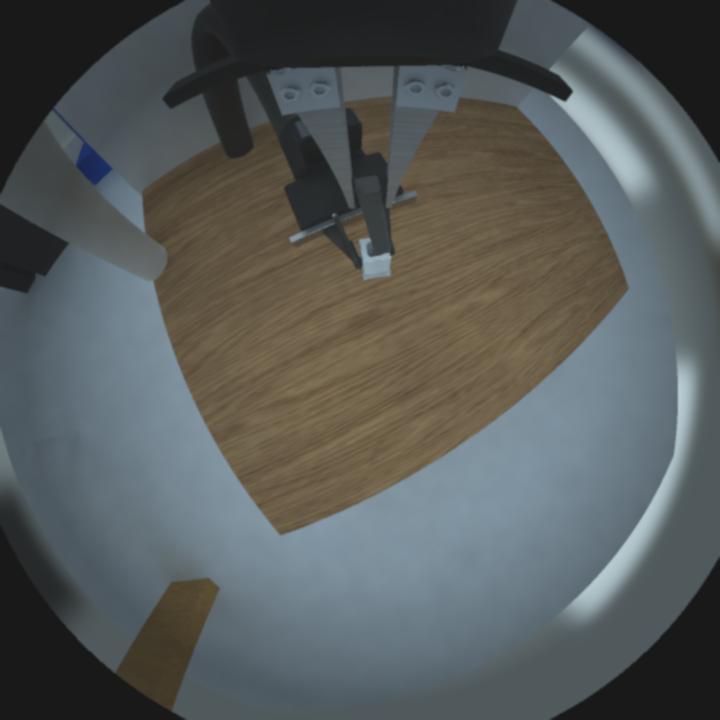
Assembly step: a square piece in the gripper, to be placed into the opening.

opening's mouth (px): (374, 248)
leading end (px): (381, 247)
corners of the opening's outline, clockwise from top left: (365, 242), (381, 240), (384, 254), (368, 257)
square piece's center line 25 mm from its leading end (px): (377, 228)
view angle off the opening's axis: 25°
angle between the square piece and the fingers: 8°
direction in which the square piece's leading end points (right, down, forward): [0.15, 0.05, 0.99]
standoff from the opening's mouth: 17.6 mm
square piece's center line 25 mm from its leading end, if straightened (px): (382, 229)
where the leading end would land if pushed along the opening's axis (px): (380, 256)

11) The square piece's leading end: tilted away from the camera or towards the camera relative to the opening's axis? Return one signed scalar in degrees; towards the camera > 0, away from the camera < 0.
2

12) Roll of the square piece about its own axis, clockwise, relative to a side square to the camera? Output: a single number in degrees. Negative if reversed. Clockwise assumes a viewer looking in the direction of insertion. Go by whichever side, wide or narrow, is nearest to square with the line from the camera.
1

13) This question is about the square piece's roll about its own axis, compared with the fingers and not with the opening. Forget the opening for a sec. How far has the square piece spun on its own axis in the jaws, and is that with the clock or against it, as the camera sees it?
7 degrees against the clock

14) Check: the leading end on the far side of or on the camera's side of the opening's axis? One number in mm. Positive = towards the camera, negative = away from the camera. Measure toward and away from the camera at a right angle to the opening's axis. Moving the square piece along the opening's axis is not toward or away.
6.8

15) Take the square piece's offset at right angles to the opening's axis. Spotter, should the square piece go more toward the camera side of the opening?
No

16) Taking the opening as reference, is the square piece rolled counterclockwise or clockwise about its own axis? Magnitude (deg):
clockwise, 2°

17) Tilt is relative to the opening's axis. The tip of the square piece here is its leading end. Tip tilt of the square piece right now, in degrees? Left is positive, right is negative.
-8°

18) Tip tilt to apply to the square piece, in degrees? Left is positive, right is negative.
+8°

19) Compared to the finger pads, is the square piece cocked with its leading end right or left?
right
